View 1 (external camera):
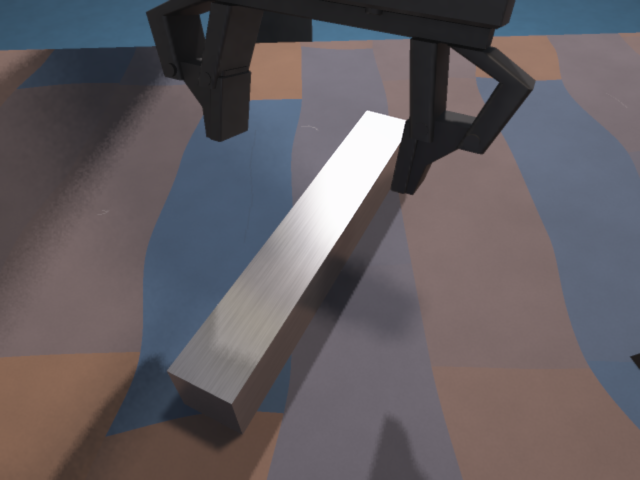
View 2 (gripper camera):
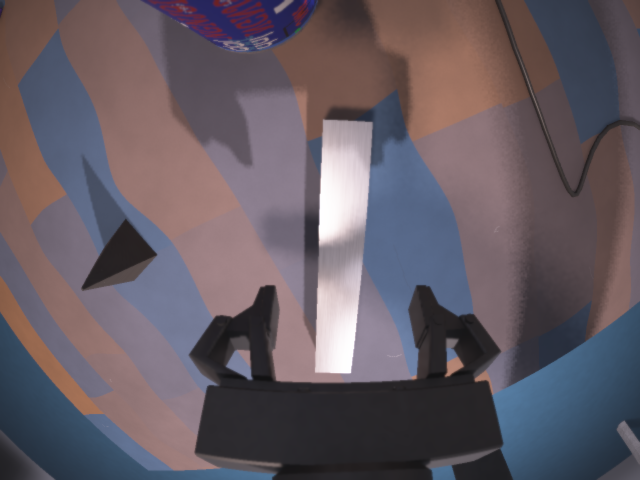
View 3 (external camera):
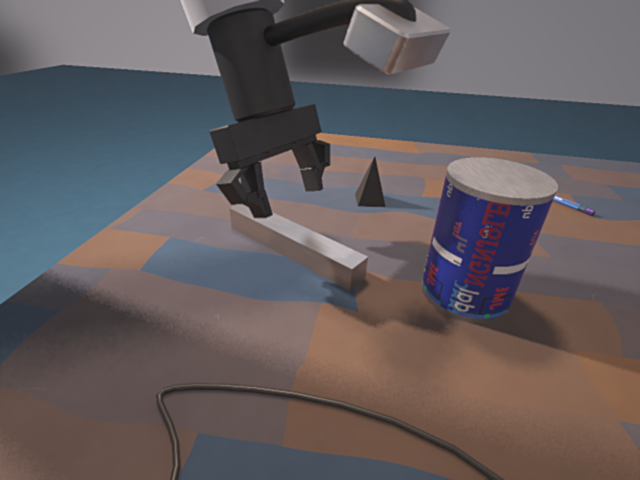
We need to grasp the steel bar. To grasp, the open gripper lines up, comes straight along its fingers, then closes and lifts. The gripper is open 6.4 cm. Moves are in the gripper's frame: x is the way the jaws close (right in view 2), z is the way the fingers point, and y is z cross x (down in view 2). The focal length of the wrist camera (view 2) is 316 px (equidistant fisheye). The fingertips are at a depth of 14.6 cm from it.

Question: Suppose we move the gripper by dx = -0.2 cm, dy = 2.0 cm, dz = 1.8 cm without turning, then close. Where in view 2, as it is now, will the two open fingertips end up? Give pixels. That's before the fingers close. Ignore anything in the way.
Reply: [282, 295] and [395, 294]

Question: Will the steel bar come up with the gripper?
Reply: No

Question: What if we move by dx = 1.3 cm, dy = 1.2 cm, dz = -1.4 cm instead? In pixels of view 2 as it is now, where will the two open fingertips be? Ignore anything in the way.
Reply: [305, 336] and [436, 333]

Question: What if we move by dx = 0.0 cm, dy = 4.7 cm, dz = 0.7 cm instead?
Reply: [287, 335] and [393, 335]
